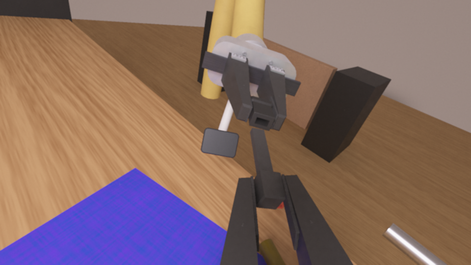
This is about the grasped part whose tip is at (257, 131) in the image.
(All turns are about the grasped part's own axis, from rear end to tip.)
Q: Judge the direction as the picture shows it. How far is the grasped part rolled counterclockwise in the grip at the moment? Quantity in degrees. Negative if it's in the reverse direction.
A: -22
